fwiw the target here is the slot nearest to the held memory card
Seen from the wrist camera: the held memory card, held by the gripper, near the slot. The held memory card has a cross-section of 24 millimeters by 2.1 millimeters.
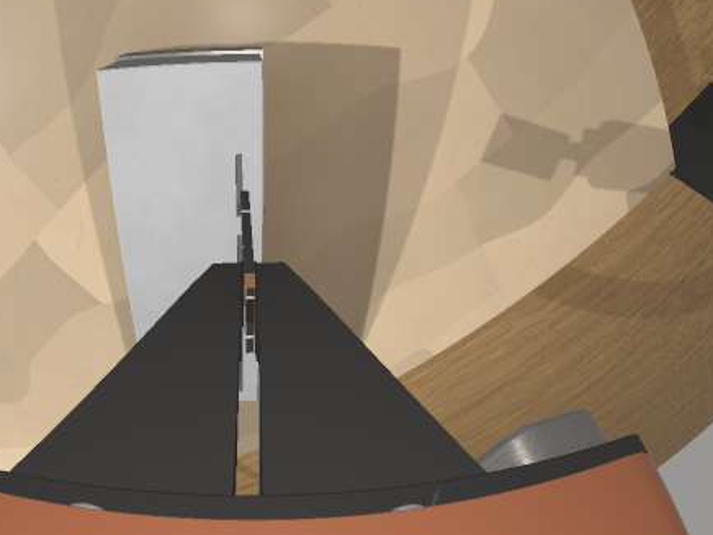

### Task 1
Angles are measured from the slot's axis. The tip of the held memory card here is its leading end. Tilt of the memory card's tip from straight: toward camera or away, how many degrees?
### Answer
Toward, 13.6°

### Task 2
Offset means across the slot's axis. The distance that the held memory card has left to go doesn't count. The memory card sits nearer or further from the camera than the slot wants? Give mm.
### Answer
Nearer, 5.7 mm.

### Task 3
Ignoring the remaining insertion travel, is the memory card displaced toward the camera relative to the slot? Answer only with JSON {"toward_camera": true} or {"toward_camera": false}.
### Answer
{"toward_camera": true}

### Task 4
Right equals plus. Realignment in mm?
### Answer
-1.9 mm

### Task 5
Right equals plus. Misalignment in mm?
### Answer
1.9 mm

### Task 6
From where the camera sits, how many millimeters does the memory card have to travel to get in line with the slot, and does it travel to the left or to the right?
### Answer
1.9 mm, to the left

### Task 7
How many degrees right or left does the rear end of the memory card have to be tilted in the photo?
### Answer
2.0° left.
